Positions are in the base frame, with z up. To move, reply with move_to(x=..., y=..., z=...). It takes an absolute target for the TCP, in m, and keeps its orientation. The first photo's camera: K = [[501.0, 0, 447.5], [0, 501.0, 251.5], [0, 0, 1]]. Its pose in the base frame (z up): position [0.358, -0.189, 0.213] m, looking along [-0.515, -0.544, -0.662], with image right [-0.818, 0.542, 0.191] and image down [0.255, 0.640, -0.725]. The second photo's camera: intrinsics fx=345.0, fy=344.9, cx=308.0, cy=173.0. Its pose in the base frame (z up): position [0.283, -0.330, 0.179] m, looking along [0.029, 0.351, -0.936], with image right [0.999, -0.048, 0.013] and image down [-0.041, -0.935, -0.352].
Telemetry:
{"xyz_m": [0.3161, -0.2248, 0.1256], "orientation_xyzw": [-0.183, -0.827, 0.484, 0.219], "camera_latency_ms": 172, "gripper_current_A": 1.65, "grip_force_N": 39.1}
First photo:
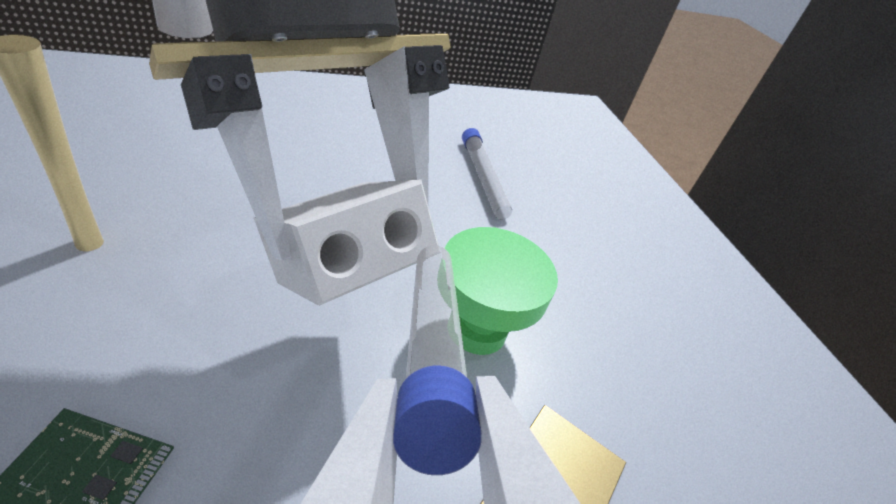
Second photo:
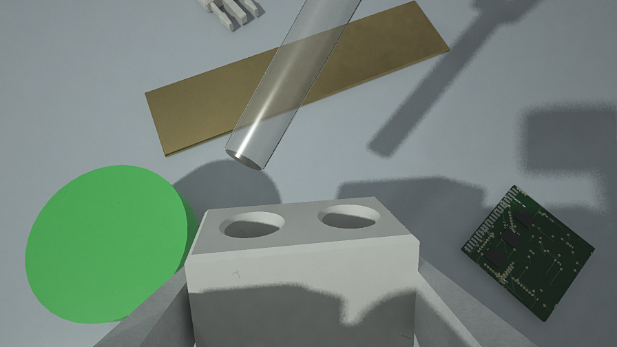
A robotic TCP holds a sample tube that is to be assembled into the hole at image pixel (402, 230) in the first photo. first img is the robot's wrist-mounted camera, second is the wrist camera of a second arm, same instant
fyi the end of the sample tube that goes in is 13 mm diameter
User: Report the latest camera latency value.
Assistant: 172 ms
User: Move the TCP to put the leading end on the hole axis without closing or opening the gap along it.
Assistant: move_to(x=0.3189, y=-0.2316, z=0.1350)
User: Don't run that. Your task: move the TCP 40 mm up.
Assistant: move_to(x=0.3161, y=-0.2248, z=0.1656)
